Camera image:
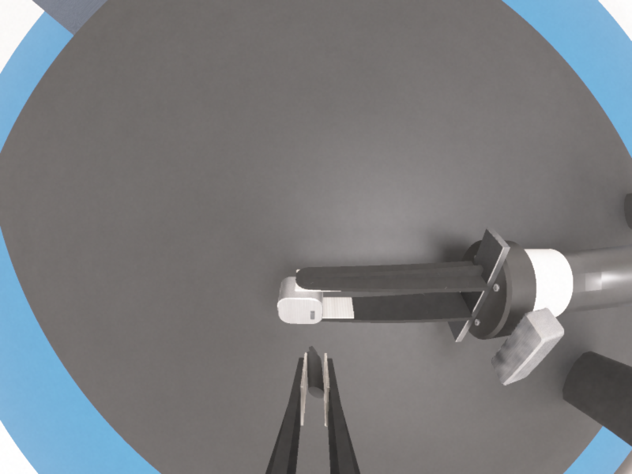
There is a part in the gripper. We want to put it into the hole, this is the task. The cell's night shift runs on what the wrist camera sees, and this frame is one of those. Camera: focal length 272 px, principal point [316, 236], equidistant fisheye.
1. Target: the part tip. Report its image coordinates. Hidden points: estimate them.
[313, 349]

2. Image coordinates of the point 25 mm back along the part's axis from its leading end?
[316, 391]

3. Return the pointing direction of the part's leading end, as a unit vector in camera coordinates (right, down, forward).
[-0.07, -0.49, 0.87]

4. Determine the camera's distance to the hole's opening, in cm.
16.5 cm

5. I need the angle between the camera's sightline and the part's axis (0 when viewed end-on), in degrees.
53°

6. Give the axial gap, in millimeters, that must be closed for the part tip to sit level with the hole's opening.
28.5 mm

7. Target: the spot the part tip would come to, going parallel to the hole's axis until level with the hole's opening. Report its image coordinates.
[314, 309]

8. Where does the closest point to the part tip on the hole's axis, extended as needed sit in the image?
[311, 354]

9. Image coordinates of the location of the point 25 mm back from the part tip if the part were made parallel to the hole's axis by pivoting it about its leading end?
[312, 393]

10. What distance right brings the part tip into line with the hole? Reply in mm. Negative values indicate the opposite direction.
-1.0

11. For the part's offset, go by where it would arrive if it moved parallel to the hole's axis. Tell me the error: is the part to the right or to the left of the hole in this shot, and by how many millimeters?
To the right, 1.0 millimeters

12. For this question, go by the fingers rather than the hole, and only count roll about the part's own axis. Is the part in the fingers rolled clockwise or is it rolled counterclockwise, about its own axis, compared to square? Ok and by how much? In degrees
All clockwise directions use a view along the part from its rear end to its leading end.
Hard to tell from this view: somewhere between 15° counterclockwise and 47° counterclockwise. A closer look or another angle would help.

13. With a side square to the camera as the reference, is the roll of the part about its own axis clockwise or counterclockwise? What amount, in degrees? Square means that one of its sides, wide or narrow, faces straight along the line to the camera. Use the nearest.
Unclear from this view: somewhere between 6° counterclockwise and 37° counterclockwise. A closer look or another angle would help.

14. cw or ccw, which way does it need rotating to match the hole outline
cw

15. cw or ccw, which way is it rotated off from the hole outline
ccw

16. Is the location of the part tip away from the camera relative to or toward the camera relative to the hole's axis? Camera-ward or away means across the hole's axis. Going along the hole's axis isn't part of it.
toward

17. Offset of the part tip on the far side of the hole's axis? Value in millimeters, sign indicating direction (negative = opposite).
-5.1

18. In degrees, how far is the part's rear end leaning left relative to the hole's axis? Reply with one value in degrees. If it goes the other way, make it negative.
-5

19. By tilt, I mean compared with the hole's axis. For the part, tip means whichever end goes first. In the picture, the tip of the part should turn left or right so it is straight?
right

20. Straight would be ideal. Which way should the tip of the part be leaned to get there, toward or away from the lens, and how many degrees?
Toward the lens, 4°

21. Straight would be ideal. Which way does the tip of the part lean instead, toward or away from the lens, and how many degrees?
Away from the lens, 4°
